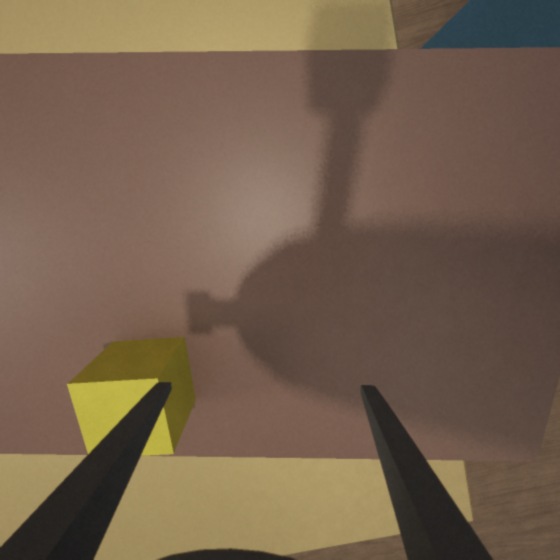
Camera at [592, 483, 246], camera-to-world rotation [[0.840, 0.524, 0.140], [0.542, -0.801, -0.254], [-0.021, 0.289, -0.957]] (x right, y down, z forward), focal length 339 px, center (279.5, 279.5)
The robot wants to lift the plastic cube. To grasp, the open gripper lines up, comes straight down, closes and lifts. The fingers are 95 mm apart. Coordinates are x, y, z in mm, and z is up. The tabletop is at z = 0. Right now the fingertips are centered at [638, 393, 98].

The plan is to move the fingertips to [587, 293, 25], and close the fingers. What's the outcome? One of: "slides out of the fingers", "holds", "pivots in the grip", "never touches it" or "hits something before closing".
holds

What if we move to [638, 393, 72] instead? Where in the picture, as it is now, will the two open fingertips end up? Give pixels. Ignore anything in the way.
[186, 358] and [350, 360]

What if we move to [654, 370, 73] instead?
[191, 401] and [350, 403]

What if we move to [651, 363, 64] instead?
[185, 397] and [337, 400]

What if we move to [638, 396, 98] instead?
[174, 381] and [363, 384]

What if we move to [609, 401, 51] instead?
[160, 309] and [313, 311]

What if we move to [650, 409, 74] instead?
[216, 350] and [385, 352]

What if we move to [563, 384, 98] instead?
[23, 323] and [220, 325]
